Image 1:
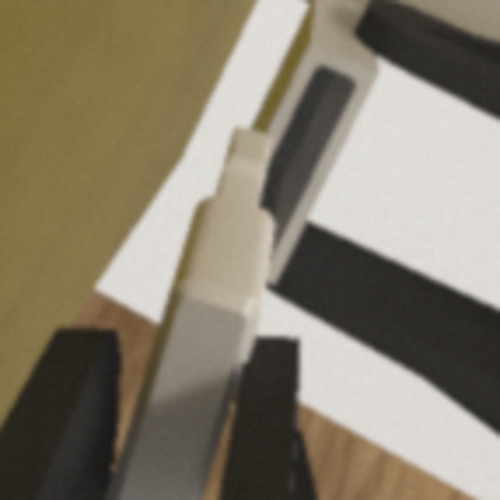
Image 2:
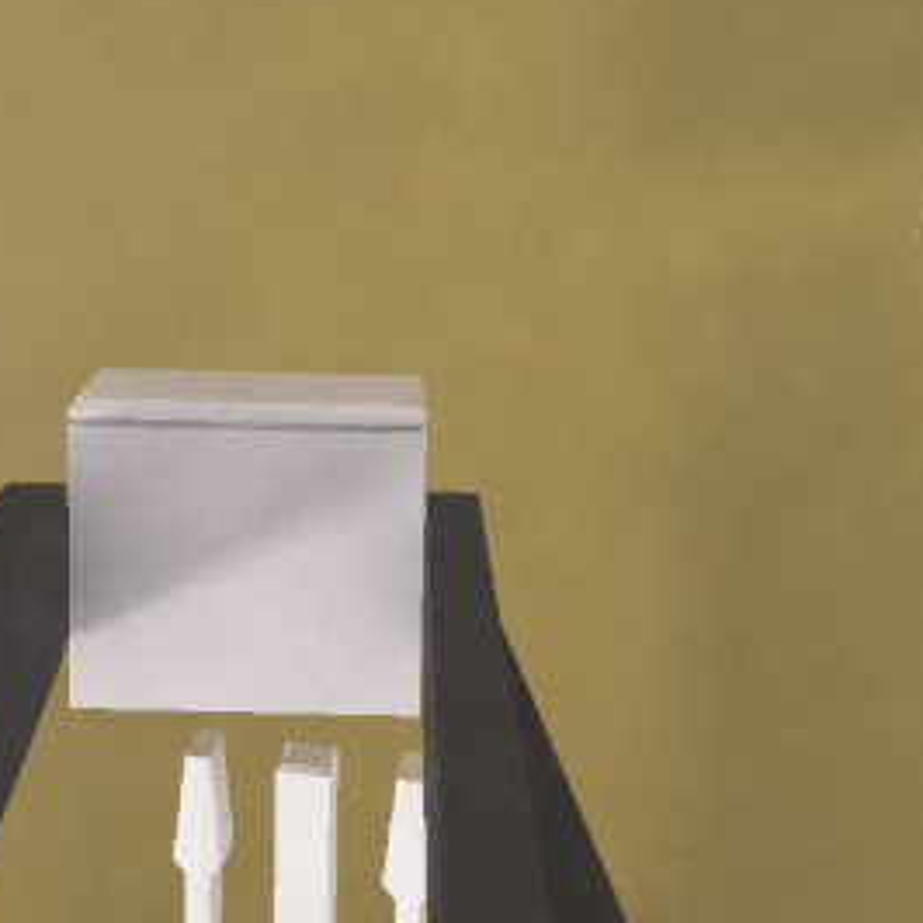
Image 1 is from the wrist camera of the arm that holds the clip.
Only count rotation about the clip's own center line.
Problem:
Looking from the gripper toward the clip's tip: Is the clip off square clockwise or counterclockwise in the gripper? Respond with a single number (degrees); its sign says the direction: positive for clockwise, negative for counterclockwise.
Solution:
15
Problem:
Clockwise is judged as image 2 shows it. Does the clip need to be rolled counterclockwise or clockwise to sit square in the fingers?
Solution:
Clockwise
